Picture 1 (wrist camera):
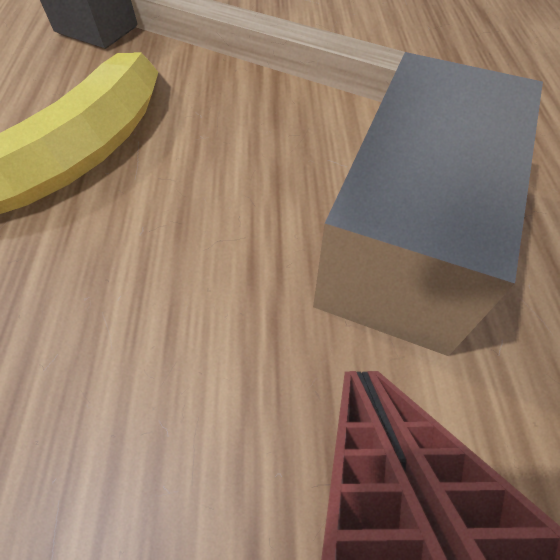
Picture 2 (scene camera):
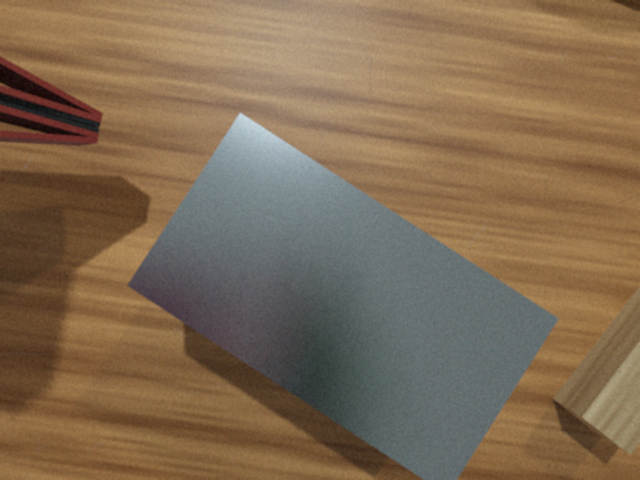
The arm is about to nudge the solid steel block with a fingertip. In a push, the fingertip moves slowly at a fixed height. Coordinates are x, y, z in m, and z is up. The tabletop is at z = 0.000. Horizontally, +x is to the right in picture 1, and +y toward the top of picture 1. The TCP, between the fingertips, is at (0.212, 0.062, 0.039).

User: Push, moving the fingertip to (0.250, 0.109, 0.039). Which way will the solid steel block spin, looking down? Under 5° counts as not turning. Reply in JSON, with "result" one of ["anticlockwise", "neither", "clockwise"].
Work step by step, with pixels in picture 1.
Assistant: The push goes from (360, 397) to (449, 266).
In picture 1, it goes mostly up.
The center of mass is at (425, 196). Projected to the push's height, it's at (432, 180).
The push's line passes right of the center of mass.
Pushing up, right of the center of mass, turns it counterclockwise.
Answer: {"result": "anticlockwise"}

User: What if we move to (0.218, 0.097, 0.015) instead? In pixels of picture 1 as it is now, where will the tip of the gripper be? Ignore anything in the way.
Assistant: (356, 325)

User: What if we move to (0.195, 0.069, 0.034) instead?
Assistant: (301, 379)

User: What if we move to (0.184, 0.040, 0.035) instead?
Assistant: (265, 480)

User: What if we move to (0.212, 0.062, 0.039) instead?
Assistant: (360, 397)

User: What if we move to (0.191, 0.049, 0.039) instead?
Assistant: (290, 441)

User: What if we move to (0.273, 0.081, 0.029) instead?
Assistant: (525, 350)
